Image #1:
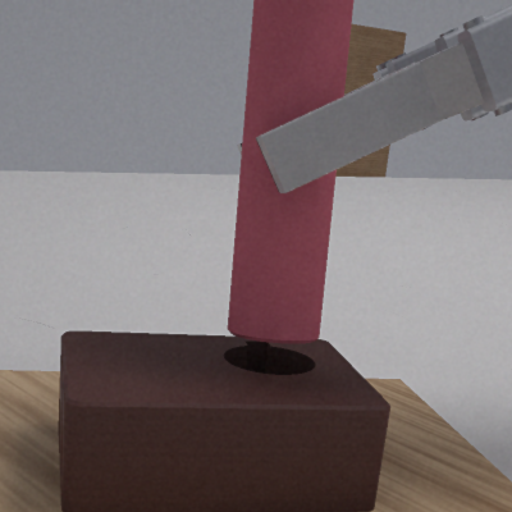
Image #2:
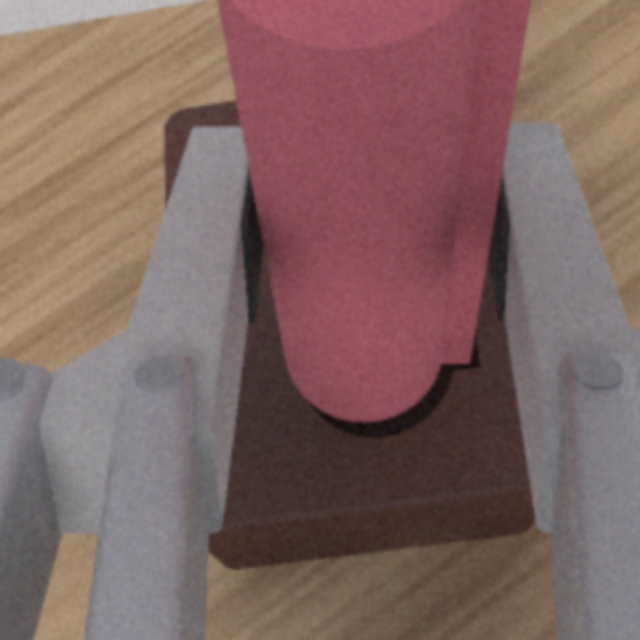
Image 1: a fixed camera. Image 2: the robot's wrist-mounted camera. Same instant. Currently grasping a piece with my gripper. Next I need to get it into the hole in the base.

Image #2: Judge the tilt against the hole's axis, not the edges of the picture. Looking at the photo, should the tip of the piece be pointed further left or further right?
It should be pointed further right.

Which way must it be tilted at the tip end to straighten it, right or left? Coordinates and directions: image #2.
right

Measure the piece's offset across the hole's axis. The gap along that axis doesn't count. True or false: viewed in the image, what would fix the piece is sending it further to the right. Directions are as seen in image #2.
True

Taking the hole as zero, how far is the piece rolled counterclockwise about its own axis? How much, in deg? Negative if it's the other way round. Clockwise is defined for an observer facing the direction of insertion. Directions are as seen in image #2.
-5

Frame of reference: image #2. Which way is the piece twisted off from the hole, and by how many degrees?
Clockwise, 5°

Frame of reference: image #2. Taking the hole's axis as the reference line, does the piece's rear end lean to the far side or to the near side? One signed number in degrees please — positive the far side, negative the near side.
-3
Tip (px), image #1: (273, 336)
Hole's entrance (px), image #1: (269, 359)
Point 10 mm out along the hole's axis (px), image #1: (273, 324)
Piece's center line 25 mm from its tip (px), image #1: (281, 242)
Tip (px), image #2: (363, 346)
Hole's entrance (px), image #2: (375, 361)
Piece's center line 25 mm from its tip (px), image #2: (361, 283)
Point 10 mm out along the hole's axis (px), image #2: (367, 339)
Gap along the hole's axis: 7.0 mm
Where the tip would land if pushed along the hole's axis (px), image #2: (369, 362)
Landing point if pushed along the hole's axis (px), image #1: (270, 360)
